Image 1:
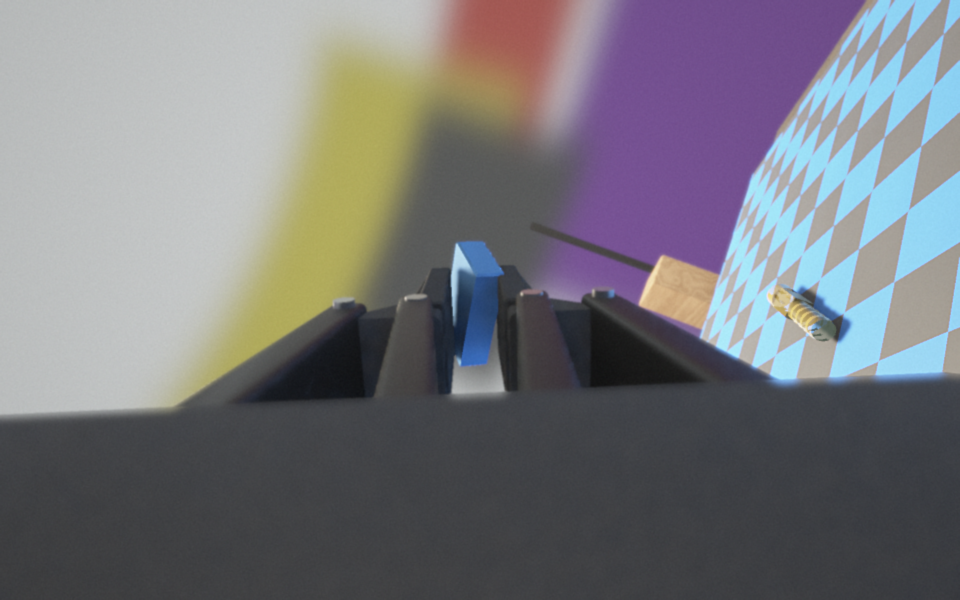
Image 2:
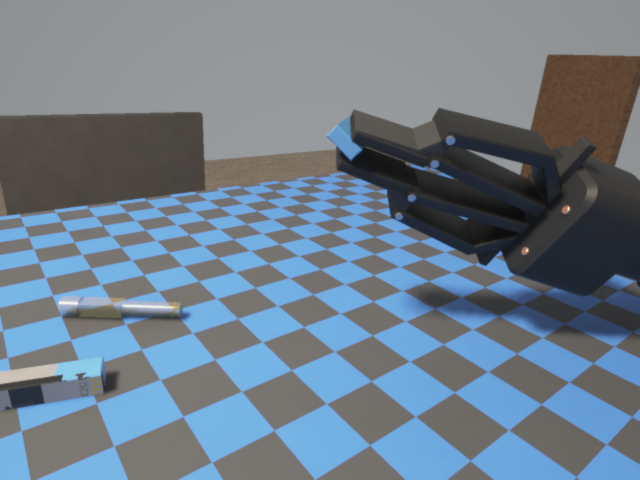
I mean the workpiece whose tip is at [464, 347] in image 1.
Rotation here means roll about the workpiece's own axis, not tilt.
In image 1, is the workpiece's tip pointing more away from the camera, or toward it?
Away
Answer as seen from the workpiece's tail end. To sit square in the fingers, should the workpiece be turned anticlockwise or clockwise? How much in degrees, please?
Clockwise, 16°
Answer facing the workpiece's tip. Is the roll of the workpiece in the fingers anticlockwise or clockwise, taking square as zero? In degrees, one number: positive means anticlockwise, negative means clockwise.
-16
